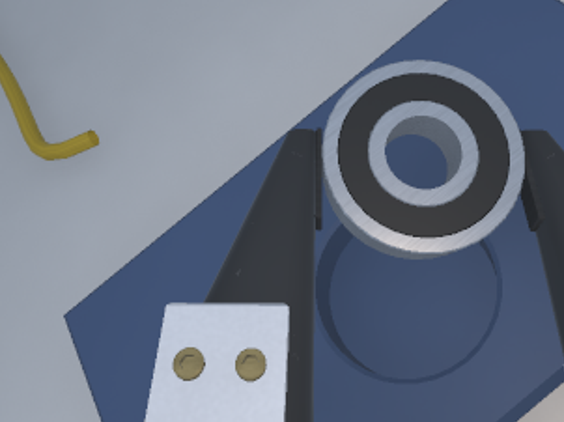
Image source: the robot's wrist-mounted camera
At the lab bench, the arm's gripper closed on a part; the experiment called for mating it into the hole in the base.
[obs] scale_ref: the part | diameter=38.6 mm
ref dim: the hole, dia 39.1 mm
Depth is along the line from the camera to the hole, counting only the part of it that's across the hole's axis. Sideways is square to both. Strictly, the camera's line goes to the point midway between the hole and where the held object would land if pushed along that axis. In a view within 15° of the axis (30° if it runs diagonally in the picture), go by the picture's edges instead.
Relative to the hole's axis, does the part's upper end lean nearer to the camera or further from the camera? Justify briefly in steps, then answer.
Bottom at (412,167)
10 mm back along its center line: (421,154)
If it were straight, that would be at (404,146)
The difference has a component of 13.8 px nearer to the camera
At about 4.56 px/mm, that's 13.8 / 4.56 = 3.0 mm
Its upper end leans asin(3.0 / 10) = 17° that way, so its bottom points further from the camera
Final answer: nearer

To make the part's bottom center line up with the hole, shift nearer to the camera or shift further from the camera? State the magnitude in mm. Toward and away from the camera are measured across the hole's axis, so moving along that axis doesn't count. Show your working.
Bottom at (412,167), hole at (400,279)
Gap along the axis ≈ 10.0 mm
Pushed straight in, it lands at (420,185)
Its miss has a component of 73.9 px further from the camera
Scale that way ≈ 4.34 px/mm
Offset = 73.9 / 4.34 = 17.0 mm
Final answer: 17.0 mm nearer

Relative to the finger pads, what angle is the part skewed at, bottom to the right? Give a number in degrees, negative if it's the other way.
0
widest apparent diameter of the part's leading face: 184 px
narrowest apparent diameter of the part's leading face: 173 px
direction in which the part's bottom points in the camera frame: [0.01, 0.26, 0.96]
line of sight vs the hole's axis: 17°
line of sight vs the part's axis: 18°
